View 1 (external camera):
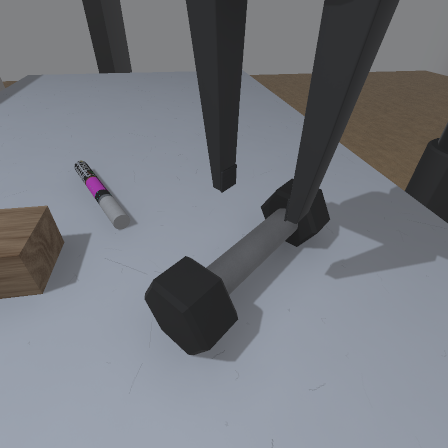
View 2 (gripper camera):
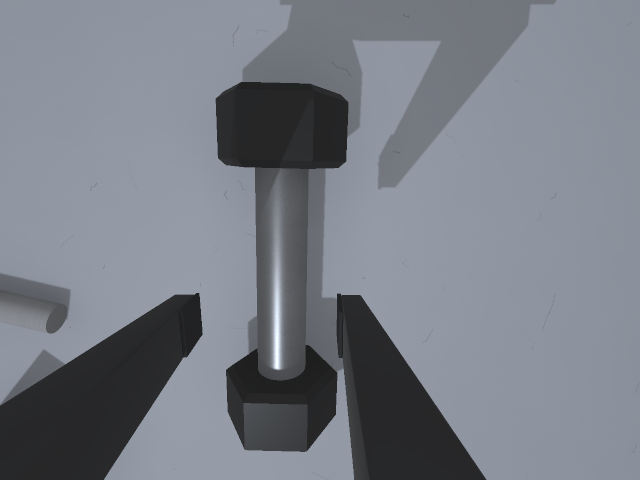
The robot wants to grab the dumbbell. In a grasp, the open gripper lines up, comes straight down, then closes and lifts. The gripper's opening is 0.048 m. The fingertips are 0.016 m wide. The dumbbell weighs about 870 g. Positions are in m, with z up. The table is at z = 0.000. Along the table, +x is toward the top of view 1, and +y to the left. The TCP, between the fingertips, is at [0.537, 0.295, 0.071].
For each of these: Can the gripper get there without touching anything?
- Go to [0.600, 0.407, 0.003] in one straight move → No
